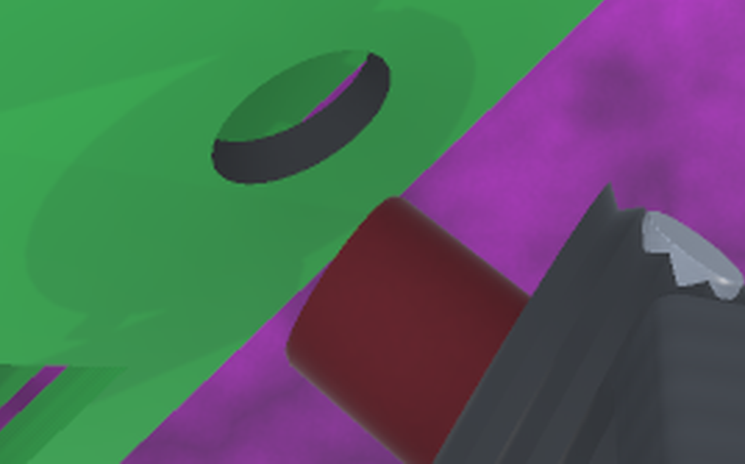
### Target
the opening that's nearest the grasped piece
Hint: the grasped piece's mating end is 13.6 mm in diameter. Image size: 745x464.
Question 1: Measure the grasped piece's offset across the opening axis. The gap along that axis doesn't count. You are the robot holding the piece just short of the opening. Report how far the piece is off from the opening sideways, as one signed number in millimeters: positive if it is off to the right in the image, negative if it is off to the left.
-2.0 mm
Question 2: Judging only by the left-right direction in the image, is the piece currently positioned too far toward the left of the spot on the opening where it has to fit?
Yes
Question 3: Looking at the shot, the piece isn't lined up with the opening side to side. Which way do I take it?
Right
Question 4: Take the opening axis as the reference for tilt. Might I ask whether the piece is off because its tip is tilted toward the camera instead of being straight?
Yes
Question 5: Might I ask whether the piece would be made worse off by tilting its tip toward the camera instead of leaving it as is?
Yes
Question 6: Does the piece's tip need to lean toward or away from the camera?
It needs to lean away from the camera.
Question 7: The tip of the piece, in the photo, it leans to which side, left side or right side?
left
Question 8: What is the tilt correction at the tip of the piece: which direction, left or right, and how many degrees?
Right, 25°
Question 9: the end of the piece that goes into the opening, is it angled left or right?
left
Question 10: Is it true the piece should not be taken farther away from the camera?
Yes
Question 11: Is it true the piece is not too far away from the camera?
No
